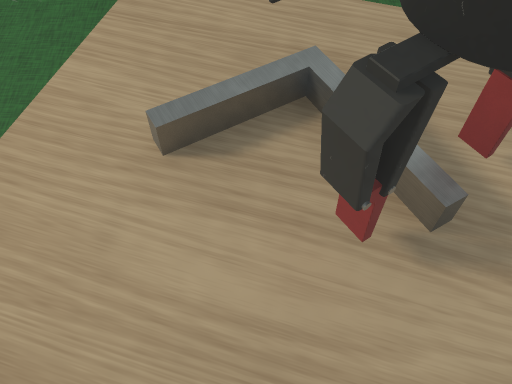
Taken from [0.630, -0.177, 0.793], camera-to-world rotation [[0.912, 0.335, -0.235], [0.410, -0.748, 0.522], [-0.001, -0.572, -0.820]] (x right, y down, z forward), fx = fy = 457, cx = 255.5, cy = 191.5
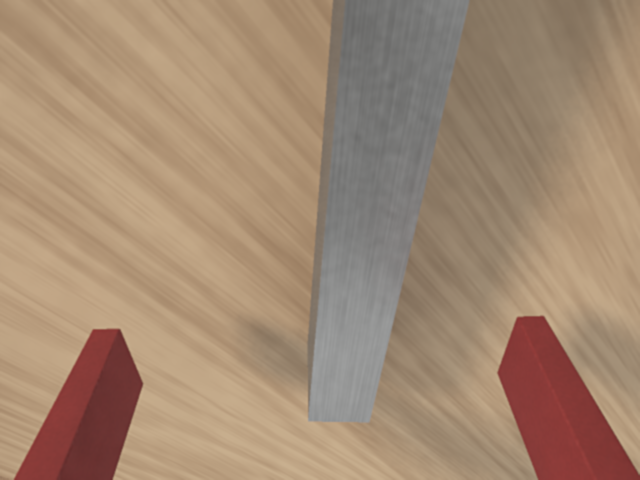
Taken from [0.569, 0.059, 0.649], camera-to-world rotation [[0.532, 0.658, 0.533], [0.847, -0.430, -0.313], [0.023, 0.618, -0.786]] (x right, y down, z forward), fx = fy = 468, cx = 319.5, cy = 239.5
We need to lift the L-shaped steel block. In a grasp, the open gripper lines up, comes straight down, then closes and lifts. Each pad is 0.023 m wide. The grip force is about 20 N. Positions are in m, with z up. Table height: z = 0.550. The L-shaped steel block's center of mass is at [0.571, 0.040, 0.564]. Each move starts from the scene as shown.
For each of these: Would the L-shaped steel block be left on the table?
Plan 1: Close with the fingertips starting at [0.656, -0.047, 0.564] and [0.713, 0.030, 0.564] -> Yes.
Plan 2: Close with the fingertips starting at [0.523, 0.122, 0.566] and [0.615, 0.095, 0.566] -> Yes.
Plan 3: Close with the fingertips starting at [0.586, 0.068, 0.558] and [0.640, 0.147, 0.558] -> Yes.
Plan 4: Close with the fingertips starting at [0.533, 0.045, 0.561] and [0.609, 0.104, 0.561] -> Yes.
